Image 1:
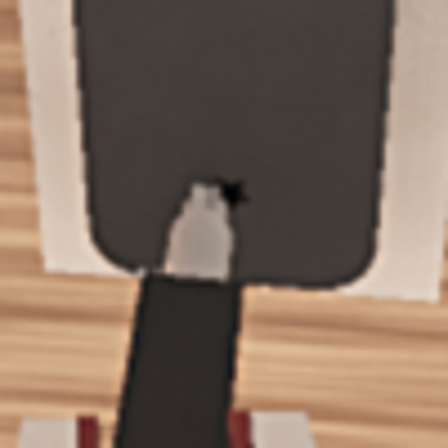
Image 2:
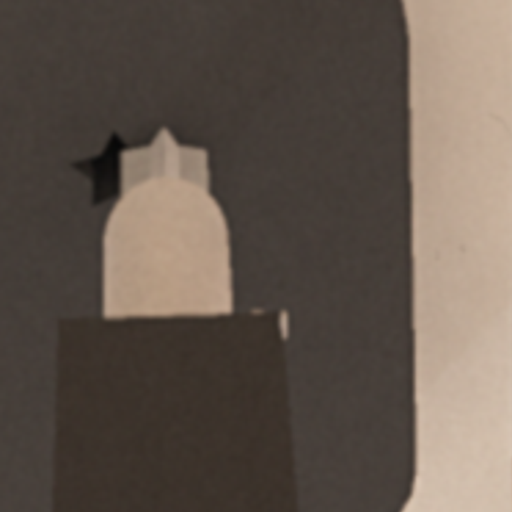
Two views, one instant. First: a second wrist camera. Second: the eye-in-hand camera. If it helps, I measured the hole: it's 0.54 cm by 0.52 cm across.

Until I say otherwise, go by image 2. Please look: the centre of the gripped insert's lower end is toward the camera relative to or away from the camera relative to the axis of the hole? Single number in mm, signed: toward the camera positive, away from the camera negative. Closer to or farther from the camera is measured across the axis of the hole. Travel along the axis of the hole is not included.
0.6
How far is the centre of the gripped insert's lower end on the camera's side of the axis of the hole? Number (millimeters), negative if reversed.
0.6
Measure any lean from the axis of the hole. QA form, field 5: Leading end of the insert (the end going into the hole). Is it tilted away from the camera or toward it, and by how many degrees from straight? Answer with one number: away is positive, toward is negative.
-2°
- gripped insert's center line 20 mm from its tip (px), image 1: (190, 315)
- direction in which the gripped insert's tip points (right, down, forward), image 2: [-0.12, -0.53, 0.84]
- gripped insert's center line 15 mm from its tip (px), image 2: (168, 333)
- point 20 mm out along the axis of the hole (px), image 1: (208, 315)
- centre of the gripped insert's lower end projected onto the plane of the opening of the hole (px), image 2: (163, 158)
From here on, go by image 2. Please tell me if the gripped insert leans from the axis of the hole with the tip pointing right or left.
right
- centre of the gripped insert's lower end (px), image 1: (206, 197)
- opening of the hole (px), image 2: (118, 171)
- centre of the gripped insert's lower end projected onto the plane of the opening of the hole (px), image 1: (206, 196)
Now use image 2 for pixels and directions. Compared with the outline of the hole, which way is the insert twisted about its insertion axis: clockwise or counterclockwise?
It's twisted clockwise.
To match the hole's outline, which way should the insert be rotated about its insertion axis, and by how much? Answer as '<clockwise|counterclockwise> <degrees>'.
counterclockwise 4
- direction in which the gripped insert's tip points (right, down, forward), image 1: [0.12, -0.60, 0.79]
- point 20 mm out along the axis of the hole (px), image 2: (134, 400)
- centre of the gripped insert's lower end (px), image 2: (164, 161)
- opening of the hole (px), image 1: (229, 194)
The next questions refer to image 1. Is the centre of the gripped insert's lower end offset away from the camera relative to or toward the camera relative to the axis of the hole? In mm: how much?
0.9 mm away
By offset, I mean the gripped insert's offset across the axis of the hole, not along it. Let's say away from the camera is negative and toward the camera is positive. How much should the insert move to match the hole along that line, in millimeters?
+0.9 mm
